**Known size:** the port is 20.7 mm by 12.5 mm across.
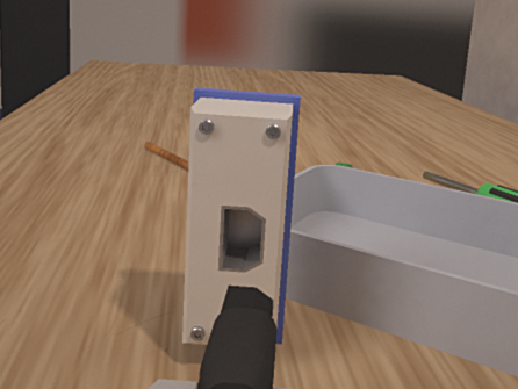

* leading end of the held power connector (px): (248, 324)
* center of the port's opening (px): (242, 239)
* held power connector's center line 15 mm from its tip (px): (243, 355)
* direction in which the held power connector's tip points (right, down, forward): [-0.02, -0.09, 1.00]
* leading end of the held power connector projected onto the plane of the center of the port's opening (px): (260, 249)
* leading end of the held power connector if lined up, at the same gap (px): (224, 312)
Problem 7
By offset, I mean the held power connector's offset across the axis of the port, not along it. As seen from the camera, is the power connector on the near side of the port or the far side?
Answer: far
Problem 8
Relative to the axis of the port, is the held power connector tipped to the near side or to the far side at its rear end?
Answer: near side
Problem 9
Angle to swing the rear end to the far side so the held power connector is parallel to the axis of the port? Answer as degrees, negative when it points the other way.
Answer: 6.0
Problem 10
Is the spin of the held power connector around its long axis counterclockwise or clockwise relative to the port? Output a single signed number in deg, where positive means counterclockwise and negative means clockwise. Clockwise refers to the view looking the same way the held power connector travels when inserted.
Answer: -0.7
